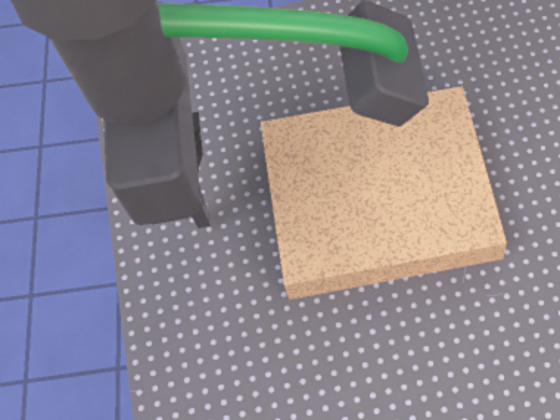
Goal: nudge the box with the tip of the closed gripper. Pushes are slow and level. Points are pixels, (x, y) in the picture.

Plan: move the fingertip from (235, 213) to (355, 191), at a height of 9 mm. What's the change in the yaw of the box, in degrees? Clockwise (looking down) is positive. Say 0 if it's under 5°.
0
